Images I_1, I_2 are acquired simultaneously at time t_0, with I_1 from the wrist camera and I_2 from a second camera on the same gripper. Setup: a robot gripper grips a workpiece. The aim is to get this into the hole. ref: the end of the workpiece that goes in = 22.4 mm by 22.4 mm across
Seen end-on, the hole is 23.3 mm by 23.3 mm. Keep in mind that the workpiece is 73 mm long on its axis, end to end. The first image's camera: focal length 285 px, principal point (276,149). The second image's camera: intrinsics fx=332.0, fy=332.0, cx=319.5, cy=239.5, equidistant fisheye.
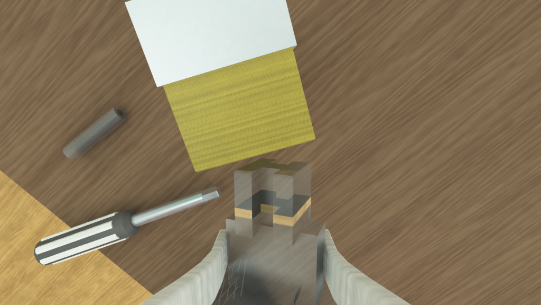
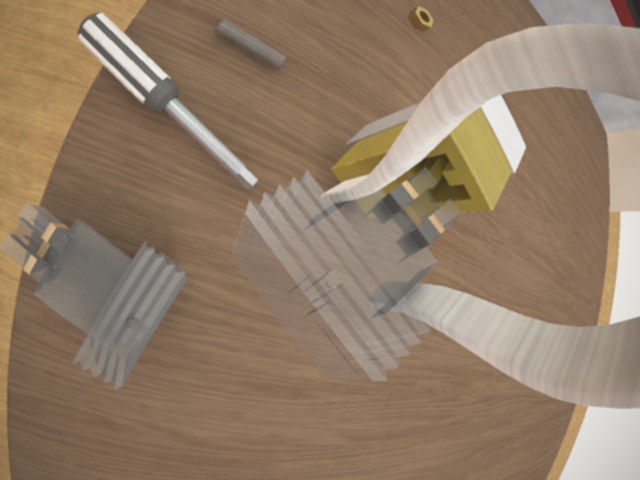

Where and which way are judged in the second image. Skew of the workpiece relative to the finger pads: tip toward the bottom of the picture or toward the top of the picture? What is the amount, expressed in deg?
0°
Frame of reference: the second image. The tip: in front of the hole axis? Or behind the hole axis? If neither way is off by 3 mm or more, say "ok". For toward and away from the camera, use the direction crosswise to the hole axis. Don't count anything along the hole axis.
ok
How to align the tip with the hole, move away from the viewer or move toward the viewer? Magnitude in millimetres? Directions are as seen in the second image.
2.3 mm toward
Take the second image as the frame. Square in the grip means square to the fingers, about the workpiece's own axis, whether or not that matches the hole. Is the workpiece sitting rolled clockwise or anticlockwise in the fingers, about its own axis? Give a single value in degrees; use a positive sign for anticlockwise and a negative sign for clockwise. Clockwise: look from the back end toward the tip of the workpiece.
23
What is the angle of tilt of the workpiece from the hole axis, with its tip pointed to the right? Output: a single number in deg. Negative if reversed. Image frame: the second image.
10
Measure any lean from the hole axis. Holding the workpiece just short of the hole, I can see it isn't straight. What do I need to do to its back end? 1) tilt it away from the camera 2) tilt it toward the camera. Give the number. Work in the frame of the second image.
1
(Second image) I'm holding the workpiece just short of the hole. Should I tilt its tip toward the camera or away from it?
Toward the camera.
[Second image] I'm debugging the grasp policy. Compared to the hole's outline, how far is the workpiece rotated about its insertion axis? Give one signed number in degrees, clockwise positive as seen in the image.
-22°
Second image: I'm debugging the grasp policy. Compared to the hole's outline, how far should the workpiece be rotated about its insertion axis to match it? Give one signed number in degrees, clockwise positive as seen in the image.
22°
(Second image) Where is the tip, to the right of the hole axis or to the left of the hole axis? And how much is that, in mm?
1.8 mm right
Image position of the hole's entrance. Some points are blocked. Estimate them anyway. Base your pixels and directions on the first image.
(259,141)
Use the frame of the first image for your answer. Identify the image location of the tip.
(274,165)
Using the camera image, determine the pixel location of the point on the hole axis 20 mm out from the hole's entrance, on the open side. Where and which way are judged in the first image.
(274,190)
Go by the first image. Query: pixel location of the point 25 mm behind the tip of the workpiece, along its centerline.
(274,227)
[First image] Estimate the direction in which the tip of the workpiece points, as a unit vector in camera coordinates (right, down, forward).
[0.00, -0.98, -0.18]
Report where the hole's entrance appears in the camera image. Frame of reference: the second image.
(437,180)
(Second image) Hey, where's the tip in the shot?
(428,202)
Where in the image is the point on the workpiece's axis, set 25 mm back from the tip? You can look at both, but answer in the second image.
(392,231)
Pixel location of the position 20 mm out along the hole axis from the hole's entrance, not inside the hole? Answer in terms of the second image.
(415,212)
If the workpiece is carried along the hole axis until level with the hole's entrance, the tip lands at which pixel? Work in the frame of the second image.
(439,185)
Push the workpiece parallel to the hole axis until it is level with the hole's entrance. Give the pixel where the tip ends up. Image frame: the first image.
(266,139)
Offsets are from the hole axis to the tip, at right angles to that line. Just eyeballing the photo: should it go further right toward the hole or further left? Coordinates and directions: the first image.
It should go further left.
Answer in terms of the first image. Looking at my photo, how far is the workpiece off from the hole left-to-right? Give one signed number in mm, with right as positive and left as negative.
+2.9 mm
